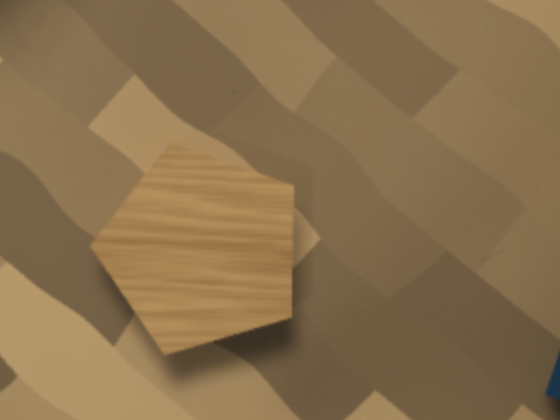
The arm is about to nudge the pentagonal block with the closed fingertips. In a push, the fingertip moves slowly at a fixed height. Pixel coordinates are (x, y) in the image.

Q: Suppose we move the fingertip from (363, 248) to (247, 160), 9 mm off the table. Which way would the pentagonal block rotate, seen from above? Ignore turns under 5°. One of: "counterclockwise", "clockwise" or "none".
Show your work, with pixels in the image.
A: In the image, it goes mostly left.
The center of mass is at (200, 249).
The push's line passes above the center of mass.
Pushing left, above the center of mass, turns it counterclockwise.
Answer: counterclockwise
